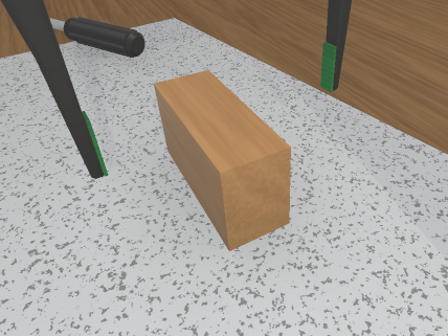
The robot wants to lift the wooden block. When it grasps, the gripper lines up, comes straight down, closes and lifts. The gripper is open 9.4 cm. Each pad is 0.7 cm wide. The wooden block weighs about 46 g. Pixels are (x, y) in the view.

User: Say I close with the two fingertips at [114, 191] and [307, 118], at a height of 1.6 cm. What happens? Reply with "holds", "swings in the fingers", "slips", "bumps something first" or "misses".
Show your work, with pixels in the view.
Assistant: Way in: clear.
The fingers overlap it by 2.2 cm from their tips.
Width at the pads: 2.6 cm
Once gripped, the pads press on it head-on.
Weight: about 46 g
Center of mass: [217, 149], 0.2 cm horizontally from the middle of where it's gripped
The pads can hold that.
Answer: holds
